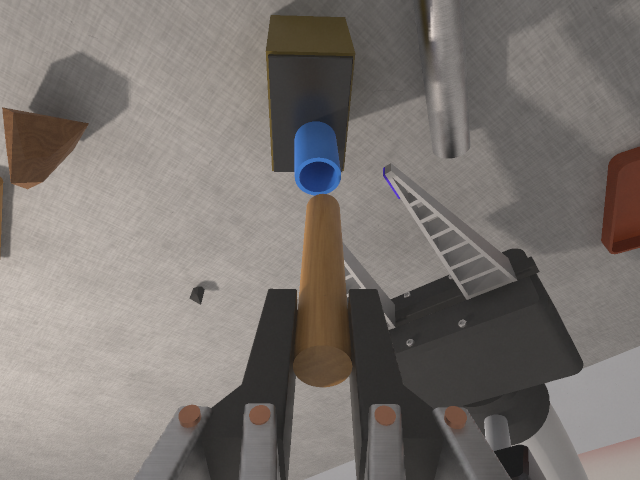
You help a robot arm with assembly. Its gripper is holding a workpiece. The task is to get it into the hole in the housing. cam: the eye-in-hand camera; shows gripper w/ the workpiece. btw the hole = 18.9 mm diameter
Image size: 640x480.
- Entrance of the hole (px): x=318, y=177
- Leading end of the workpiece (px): x=323, y=209
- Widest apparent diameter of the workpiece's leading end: 33 px
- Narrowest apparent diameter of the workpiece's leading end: 30 px
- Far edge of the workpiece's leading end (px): x=324, y=223
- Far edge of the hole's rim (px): x=319, y=192
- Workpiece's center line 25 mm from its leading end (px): x=323, y=233
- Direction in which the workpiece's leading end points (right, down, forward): [0.01, -0.49, 0.87]
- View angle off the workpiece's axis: 26°
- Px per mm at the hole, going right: 2.0
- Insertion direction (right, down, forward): [-0.05, -0.70, 0.71]
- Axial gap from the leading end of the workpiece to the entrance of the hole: 12.4 mm
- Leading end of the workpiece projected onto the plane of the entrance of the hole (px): x=321, y=193
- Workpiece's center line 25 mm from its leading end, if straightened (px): x=325, y=245
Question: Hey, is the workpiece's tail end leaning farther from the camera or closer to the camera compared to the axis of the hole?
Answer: Closer
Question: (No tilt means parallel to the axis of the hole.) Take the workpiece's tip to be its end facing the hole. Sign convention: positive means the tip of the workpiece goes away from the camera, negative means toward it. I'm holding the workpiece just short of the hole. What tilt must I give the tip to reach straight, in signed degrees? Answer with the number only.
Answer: -15
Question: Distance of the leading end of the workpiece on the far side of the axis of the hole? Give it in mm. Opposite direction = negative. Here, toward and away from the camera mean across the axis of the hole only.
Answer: 10.5
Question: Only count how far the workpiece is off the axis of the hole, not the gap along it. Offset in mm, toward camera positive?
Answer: -10.5 mm
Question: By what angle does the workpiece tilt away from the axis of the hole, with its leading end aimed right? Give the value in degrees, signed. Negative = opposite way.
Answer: 2
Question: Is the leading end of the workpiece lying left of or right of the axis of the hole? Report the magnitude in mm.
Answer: 1.3 mm right
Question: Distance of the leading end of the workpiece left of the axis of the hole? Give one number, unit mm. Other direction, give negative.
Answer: -1.3
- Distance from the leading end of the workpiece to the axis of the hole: 10.6 mm
